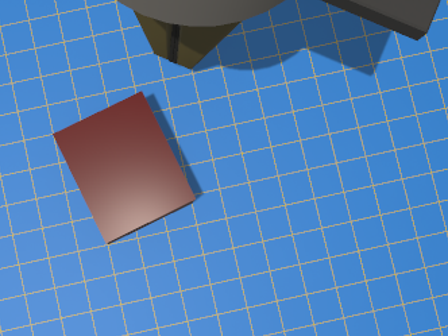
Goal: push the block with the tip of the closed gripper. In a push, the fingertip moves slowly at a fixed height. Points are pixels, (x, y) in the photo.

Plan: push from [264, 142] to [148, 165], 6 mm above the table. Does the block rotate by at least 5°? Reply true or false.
false
